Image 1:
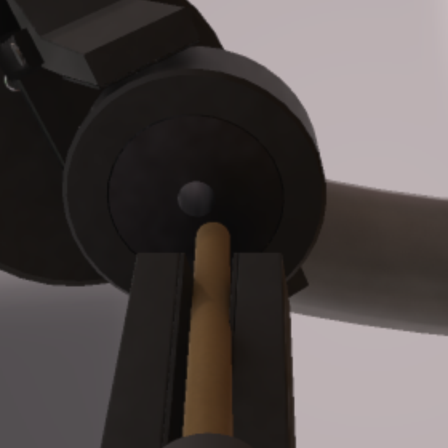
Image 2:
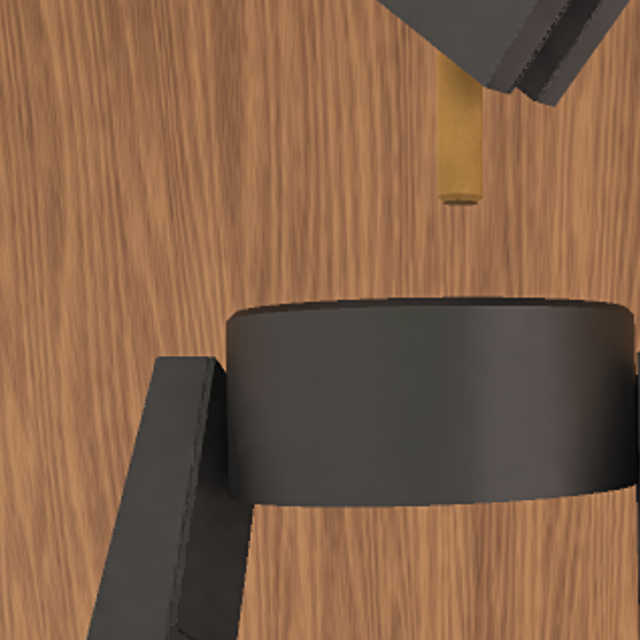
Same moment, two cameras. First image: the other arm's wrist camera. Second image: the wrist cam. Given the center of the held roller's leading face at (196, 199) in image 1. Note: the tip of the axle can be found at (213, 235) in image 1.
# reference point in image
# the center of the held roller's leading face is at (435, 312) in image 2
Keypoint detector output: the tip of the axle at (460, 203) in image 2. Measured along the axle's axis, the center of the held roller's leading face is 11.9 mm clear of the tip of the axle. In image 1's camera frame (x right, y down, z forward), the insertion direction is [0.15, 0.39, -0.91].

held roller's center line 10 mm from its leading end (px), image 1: (199, 179)
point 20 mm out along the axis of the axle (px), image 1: (214, 191)
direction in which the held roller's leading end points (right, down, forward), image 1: [0.12, 0.38, -0.92]
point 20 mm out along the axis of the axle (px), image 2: (461, 390)
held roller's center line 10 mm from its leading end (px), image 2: (437, 408)
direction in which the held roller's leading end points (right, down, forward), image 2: [-0.03, -1.00, 0.03]
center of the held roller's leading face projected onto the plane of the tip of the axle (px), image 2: (435, 200)
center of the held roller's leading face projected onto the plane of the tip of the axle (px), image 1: (194, 226)
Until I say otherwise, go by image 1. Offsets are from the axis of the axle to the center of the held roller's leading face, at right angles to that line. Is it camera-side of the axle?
Yes.
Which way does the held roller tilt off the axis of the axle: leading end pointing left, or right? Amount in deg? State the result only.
1 degree left
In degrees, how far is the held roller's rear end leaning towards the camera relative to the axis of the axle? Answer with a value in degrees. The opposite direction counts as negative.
0
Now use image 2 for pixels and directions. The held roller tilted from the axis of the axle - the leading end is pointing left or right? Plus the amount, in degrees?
1 degree left
